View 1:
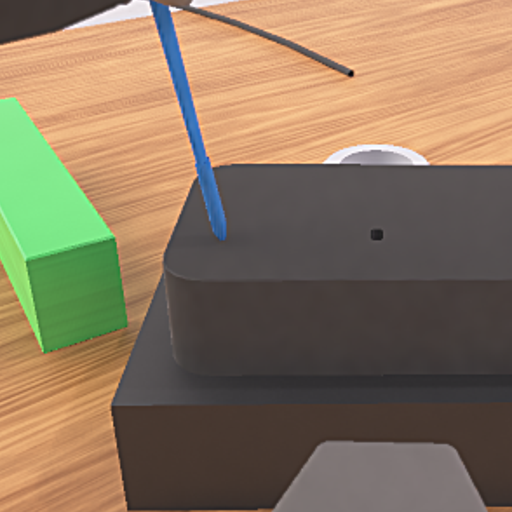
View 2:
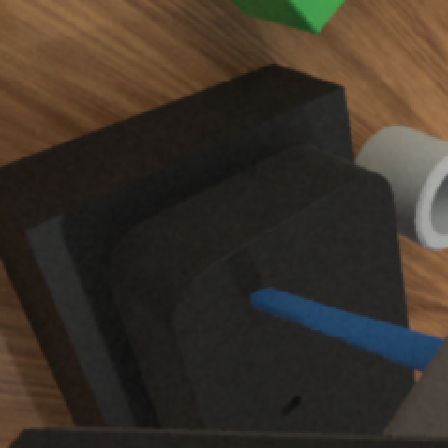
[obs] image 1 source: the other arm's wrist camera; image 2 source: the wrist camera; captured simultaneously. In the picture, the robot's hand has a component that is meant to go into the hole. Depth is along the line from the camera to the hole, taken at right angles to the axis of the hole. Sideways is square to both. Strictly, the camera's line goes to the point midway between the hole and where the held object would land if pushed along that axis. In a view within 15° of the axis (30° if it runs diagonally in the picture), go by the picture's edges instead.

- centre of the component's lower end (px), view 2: (254, 295)
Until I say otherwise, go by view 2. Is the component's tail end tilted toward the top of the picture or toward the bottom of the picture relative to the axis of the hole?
up
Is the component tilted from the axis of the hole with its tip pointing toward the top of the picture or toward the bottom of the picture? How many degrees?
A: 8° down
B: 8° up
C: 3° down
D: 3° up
A
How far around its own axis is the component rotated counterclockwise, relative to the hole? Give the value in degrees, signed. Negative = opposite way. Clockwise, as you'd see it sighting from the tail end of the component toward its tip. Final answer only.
-1
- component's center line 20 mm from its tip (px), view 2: (323, 318)
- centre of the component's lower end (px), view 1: (222, 238)
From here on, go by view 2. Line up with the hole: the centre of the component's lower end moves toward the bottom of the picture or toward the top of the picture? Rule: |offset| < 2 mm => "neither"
down
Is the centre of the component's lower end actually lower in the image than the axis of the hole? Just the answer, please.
no
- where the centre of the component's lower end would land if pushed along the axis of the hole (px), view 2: (253, 294)
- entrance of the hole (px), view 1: (376, 234)
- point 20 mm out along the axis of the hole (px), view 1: (377, 152)
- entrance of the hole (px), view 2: (291, 405)
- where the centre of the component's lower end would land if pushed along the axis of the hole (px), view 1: (222, 239)
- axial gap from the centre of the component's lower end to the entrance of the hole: 0.3 mm
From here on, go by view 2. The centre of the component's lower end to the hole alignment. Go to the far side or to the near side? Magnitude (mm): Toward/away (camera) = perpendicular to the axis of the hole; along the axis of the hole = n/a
far side, 31.3 mm
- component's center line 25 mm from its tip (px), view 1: (193, 131)
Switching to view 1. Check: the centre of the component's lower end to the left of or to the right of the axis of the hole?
left
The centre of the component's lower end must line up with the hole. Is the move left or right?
right
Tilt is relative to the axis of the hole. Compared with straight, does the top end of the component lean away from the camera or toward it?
away
